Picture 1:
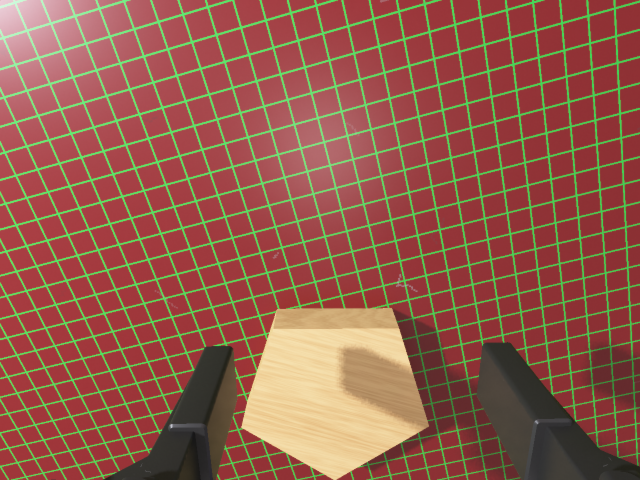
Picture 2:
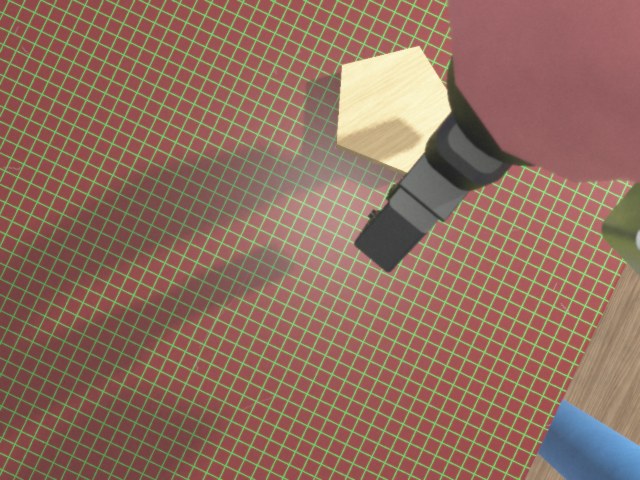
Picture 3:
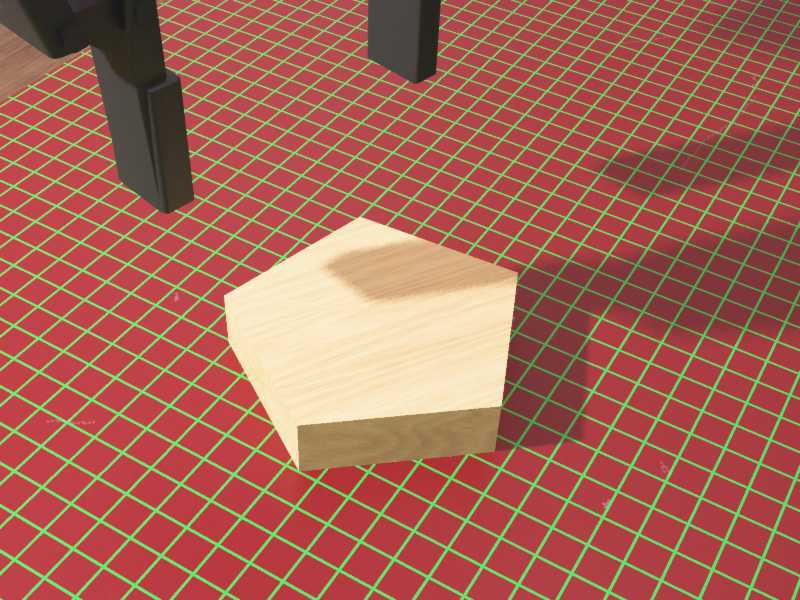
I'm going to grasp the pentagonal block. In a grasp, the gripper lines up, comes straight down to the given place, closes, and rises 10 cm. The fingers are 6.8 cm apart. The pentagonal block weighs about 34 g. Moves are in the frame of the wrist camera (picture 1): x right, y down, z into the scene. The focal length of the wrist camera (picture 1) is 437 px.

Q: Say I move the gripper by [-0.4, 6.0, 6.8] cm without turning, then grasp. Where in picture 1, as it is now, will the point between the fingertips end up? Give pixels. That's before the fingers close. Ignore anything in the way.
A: [334, 462]

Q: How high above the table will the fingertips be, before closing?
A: 0.4 cm

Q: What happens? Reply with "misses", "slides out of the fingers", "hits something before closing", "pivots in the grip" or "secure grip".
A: slides out of the fingers

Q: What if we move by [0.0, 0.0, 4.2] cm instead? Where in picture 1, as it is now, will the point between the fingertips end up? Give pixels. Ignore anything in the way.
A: [347, 337]

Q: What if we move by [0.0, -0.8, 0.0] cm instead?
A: [357, 342]

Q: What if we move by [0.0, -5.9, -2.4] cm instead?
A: [366, 140]

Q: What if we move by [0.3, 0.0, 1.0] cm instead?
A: [365, 361]

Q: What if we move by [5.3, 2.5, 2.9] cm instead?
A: [503, 418]

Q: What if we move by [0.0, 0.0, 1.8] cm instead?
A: [352, 355]
